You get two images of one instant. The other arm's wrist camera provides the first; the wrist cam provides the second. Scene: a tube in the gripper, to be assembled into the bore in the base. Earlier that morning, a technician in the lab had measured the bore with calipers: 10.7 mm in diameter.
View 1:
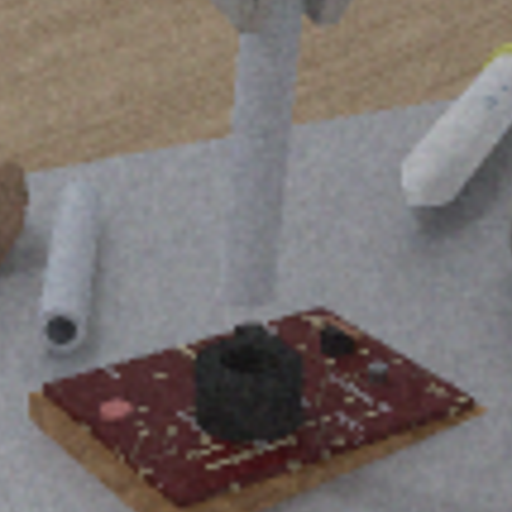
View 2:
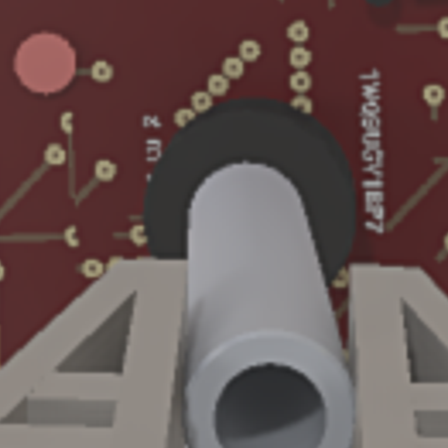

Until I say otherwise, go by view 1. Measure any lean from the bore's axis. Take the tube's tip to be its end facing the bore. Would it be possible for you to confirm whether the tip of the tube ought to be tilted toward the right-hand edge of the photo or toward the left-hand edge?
It ought to be tilted toward the right-hand edge.
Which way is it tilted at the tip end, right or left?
left
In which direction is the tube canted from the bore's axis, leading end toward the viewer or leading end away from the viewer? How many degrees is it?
toward, 2 degrees
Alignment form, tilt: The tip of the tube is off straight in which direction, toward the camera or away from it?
The tip is off straight by 2° toward the camera.
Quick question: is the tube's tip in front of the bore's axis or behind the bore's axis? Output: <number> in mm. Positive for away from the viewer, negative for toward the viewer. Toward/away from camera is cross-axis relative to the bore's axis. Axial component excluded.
1.7
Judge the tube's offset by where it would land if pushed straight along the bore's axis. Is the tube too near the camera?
No
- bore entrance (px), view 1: (249, 360)
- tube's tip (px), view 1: (246, 296)
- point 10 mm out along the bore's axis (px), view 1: (250, 311)
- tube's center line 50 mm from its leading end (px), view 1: (270, 29)
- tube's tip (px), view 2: (246, 220)
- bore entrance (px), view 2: (249, 217)
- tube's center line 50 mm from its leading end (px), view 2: (261, 346)
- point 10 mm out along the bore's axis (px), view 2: (244, 235)
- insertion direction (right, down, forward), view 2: [0.03, -0.06, 1.00]
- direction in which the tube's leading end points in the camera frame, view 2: [-0.03, -0.07, 1.00]
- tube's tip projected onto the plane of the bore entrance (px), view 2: (252, 199)
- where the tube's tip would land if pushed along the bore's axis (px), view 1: (245, 356)
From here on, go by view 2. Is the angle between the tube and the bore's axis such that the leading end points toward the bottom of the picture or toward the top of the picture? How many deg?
0 degrees
